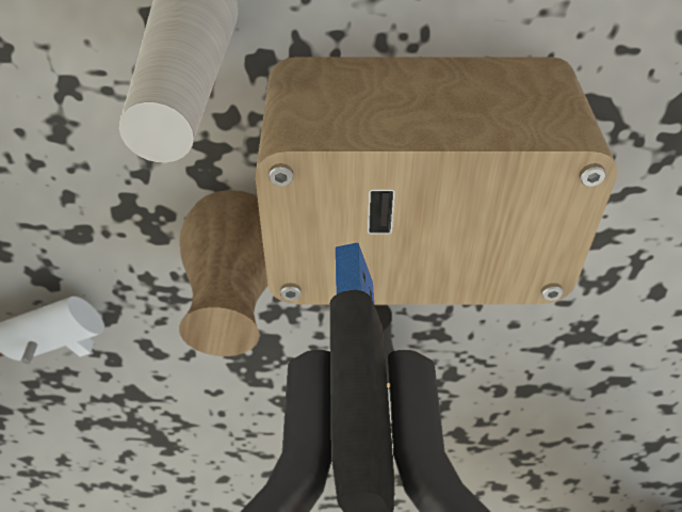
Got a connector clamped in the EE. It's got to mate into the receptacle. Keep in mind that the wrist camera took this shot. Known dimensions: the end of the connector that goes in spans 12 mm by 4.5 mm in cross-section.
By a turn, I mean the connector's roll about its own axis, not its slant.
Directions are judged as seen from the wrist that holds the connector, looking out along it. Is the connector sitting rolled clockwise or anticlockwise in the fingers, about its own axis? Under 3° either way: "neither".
Anticlockwise
